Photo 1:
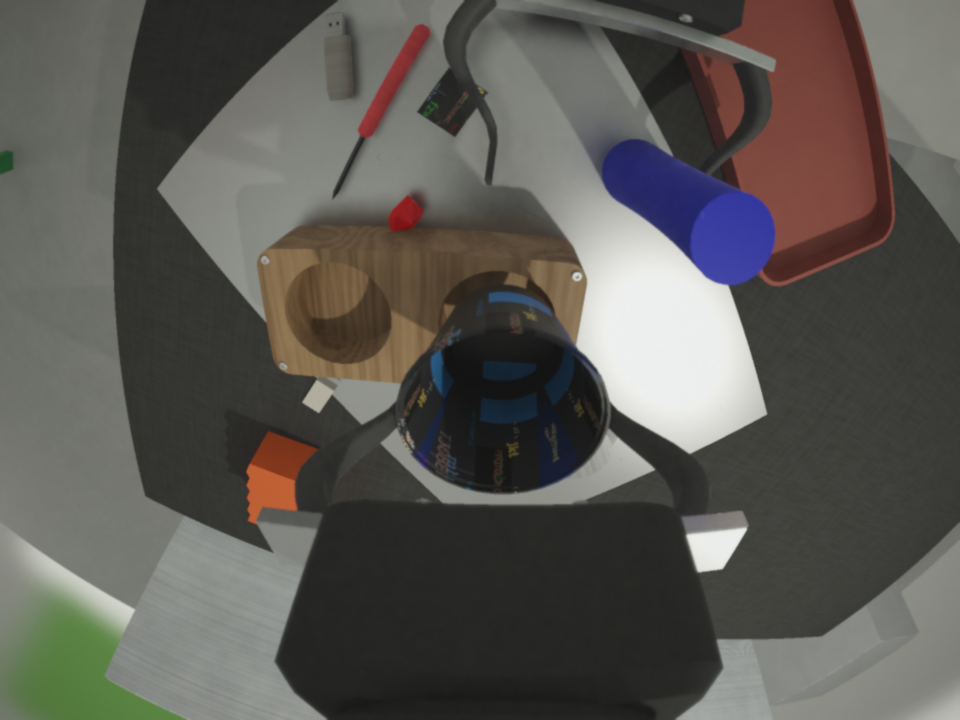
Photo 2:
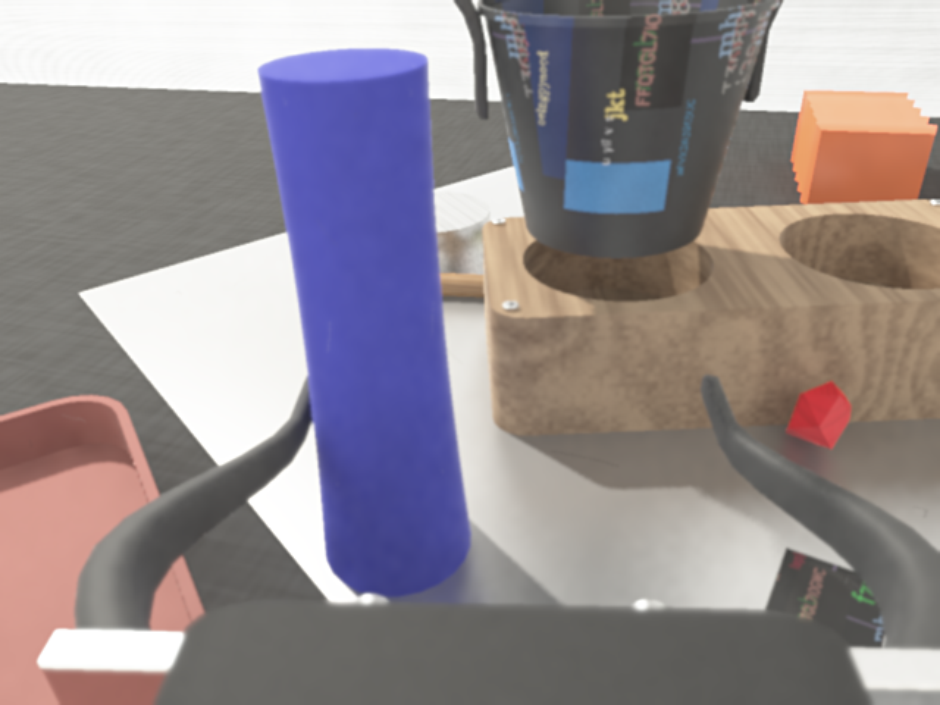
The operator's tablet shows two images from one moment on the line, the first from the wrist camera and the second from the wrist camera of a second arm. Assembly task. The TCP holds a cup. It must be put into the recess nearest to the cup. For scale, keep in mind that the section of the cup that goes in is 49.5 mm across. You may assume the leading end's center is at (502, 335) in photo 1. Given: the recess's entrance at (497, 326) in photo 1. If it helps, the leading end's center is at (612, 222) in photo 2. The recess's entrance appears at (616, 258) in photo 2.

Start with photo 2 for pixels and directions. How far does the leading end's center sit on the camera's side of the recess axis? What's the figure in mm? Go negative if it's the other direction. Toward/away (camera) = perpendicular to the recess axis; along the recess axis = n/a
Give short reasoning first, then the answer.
Photo 2: leading end at (612, 222), recess at (616, 258)
Photo 1: leading end at (502, 335), recess at (497, 326)
Let g be the gap along the axis, d the offset away from photo 2's camera, and s the offset to the right in photo 2
s ≈ -1.7 mm
In photo 2 it looks 10.0 mm out along the axis: 0.91 g + 0.41 d = 10.0
In photo 1 it looks 4.0 mm out along the axis: 0.47 g + 0.85 d - 0.23 s = 4.0
Solving: g = 12.1 mm, d = -2.4 mm
Final answer: 2.4
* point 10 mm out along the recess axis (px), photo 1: (497, 336)
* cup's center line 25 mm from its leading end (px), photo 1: (502, 367)
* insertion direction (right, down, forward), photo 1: [0.04, -0.54, 0.84]
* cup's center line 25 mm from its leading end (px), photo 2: (617, 135)
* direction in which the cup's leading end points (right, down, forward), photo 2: [0.05, 0.86, 0.51]
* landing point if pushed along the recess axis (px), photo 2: (610, 261)
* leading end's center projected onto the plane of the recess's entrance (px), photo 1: (502, 322)

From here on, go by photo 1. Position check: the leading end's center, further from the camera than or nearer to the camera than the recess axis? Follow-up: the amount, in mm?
1.9 mm nearer

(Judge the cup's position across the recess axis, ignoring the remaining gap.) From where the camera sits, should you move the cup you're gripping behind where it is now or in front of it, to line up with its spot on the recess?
Behind
